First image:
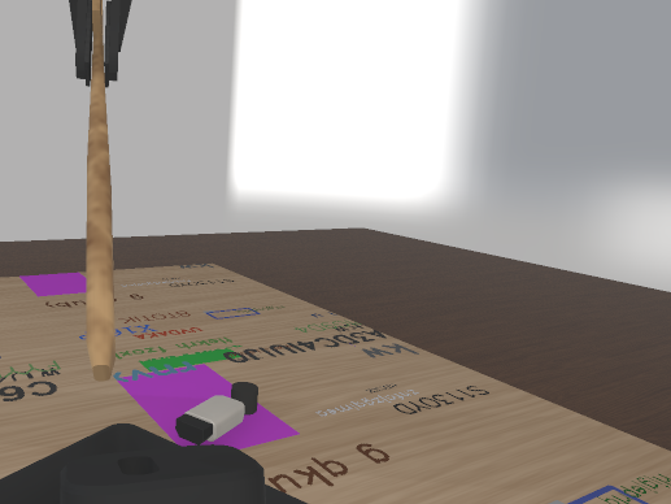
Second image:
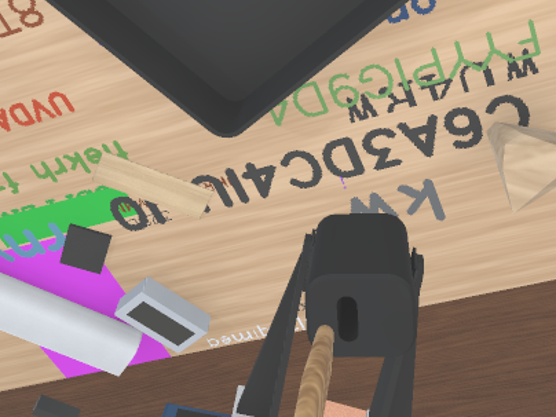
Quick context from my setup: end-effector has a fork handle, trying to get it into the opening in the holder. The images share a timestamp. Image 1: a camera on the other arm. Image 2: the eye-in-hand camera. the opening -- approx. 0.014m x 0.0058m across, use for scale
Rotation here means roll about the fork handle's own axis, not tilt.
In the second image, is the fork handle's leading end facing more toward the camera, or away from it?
away
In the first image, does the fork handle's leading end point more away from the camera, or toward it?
toward
